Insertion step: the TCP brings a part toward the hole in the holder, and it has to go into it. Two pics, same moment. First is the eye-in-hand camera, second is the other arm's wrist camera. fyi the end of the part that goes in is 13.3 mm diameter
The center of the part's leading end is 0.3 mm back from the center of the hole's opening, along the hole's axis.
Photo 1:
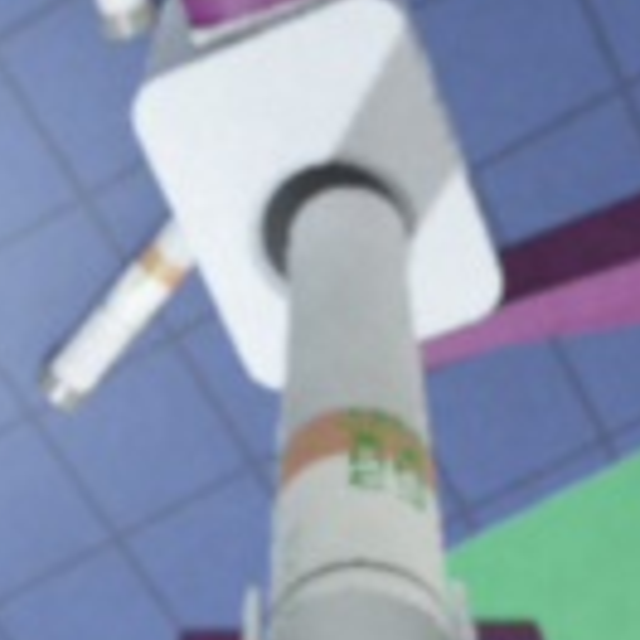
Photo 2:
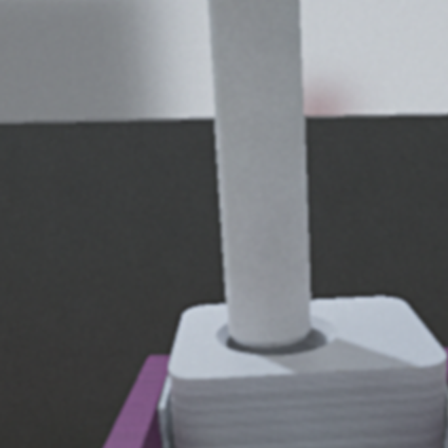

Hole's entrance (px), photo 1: (332, 235)
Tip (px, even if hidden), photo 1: (347, 239)
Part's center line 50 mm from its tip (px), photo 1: (353, 444)
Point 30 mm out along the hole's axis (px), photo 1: (339, 339)
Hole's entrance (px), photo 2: (276, 332)
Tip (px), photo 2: (270, 333)
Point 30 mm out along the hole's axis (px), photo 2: (269, 147)
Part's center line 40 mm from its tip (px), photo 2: (257, 76)
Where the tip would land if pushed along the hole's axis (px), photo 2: (270, 335)
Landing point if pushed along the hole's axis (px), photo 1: (347, 238)

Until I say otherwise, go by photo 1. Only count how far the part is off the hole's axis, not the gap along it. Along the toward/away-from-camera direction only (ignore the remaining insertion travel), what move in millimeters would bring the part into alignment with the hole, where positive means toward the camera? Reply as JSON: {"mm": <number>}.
{"mm": 0.6}

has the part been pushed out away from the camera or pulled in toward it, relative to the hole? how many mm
pushed out away from the camera, 0.6 mm

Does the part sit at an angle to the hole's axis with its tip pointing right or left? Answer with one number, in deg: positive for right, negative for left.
1

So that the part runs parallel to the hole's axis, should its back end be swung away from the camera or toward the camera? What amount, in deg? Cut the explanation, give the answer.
Toward, 1°
